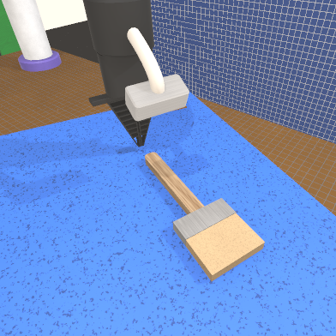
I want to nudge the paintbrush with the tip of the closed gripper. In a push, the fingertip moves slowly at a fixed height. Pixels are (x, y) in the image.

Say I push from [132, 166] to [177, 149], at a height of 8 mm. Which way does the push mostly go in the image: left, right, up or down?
right

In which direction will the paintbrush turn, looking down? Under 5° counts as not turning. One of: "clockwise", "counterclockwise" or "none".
clockwise
